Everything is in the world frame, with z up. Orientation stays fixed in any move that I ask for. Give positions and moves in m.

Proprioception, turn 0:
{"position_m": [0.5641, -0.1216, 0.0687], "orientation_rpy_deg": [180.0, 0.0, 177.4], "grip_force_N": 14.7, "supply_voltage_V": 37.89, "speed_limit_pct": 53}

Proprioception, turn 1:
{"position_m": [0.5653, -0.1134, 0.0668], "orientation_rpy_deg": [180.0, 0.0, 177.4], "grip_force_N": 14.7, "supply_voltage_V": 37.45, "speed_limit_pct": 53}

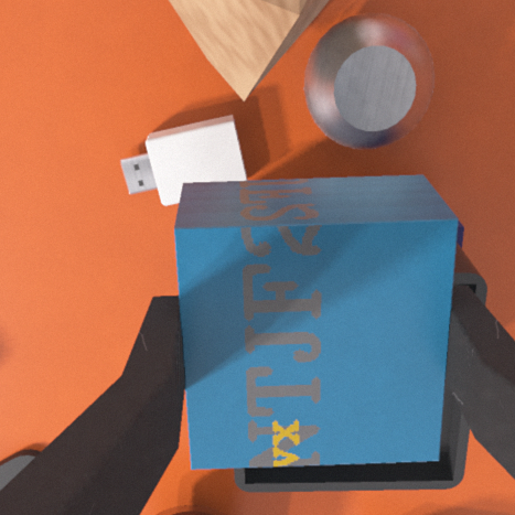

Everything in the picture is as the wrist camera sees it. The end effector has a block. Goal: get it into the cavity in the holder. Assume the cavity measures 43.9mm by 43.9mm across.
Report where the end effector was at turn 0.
[0.5641, -0.1216, 0.0687]

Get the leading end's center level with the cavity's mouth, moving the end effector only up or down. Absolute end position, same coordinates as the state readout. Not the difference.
[0.5653, -0.1134, 0.0658]

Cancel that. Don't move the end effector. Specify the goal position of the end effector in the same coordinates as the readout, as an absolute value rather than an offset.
[0.5653, -0.1134, 0.0668]
